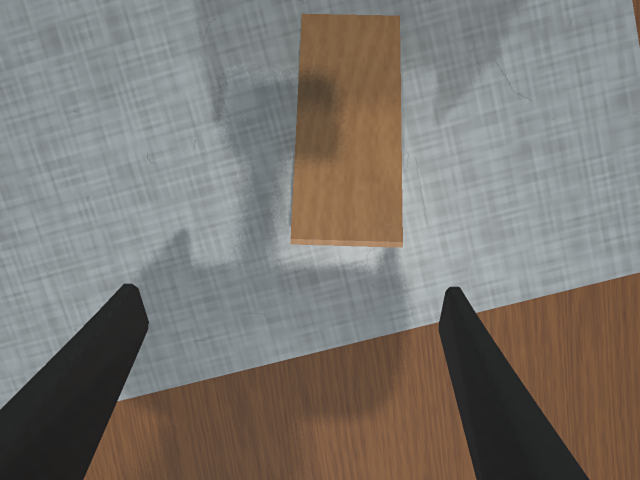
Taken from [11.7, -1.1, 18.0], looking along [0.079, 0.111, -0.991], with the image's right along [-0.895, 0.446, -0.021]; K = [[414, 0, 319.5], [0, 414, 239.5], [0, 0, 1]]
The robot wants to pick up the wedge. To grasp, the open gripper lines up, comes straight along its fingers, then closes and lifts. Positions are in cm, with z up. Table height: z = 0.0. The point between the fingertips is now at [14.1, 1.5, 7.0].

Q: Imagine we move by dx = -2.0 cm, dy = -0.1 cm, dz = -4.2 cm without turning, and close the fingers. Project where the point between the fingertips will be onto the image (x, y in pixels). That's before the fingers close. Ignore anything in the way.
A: [347, 248]

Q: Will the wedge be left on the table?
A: No.

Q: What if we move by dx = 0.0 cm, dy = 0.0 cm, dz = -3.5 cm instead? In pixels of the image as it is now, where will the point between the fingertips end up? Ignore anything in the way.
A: [300, 277]

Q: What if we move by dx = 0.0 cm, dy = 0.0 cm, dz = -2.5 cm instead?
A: [298, 285]
